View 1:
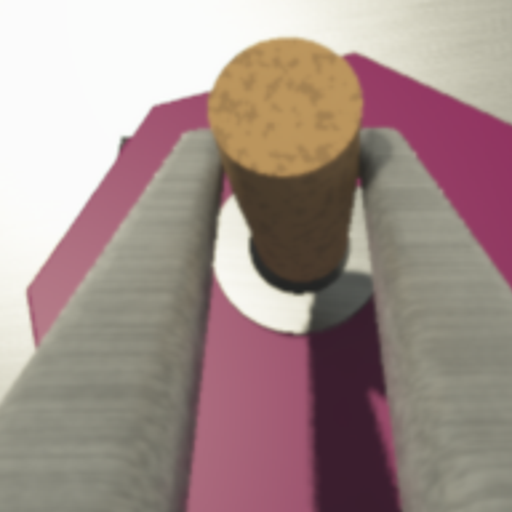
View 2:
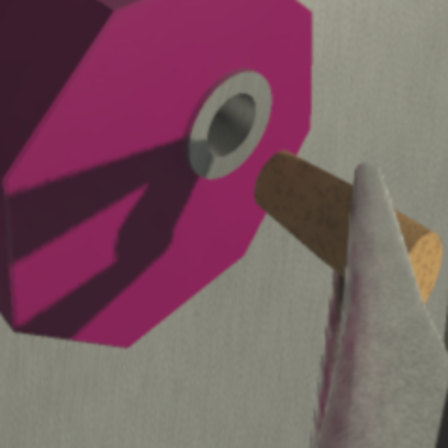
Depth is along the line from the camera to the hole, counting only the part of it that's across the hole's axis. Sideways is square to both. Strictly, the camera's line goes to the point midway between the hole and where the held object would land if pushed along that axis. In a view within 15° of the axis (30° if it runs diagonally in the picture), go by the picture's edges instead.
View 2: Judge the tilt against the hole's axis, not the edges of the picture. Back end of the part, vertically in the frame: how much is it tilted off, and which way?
1.7°, up
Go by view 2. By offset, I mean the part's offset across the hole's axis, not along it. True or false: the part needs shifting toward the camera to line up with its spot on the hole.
False
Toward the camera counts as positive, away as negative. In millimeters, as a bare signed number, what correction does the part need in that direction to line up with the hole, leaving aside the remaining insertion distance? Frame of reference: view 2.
-5
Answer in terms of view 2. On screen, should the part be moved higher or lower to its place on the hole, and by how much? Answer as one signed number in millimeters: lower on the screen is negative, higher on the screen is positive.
+4 mm
